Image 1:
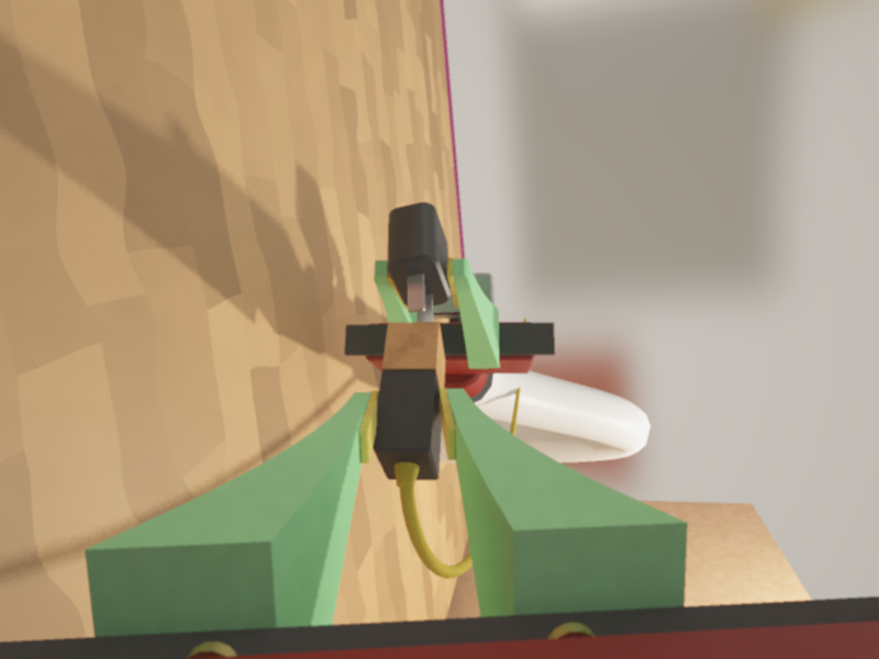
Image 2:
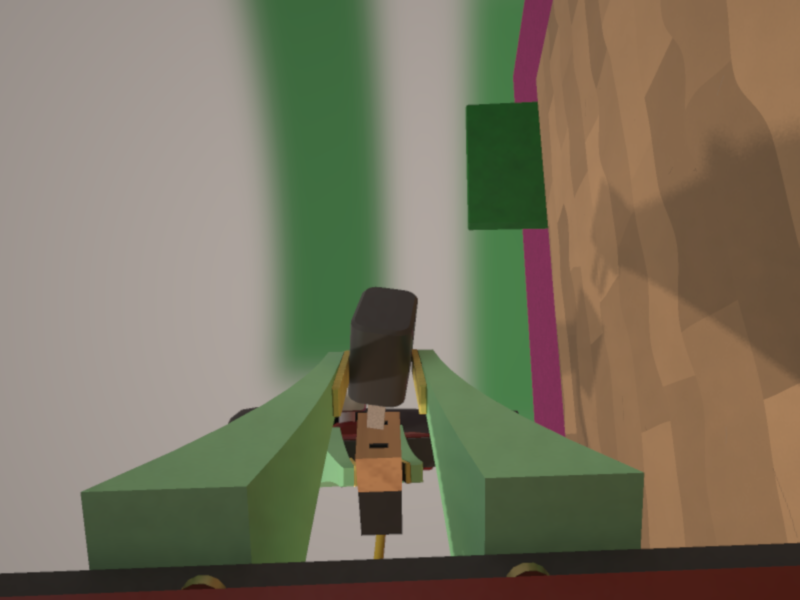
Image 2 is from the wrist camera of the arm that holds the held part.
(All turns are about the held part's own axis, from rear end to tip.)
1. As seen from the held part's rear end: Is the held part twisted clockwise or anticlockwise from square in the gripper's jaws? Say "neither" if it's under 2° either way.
Clockwise
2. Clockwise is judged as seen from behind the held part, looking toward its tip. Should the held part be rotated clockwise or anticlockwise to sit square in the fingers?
Anticlockwise
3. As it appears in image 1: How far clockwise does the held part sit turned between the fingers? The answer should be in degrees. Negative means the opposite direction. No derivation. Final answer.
-8.8
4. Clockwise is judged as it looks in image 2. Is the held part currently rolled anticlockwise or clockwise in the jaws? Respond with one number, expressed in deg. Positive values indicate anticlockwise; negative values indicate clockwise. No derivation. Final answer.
-8.8
